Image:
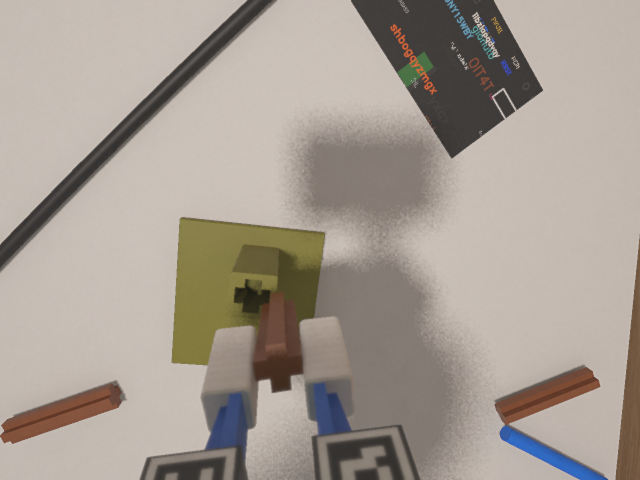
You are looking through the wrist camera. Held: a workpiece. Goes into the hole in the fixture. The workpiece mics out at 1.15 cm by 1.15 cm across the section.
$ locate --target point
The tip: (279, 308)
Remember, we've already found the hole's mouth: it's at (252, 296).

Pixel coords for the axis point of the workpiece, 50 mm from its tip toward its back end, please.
(278, 359)

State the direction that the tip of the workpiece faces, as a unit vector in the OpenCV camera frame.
[-0.10, -0.08, 0.99]

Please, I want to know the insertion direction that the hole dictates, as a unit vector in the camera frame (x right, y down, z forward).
[-0.09, -0.21, 0.97]

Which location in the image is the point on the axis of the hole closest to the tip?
(251, 299)

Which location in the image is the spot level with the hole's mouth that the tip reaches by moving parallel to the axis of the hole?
(279, 304)

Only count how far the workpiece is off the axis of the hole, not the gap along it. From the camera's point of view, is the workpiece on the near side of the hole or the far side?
The far side.

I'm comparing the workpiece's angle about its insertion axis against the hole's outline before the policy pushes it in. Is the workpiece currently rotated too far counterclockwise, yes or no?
Yes.

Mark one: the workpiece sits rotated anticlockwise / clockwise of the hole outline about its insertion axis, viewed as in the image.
anticlockwise

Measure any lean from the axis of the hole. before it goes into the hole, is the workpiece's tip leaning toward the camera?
no

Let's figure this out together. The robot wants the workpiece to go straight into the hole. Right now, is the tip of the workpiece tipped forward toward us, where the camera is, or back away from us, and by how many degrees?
Back away from us, 7 degrees.
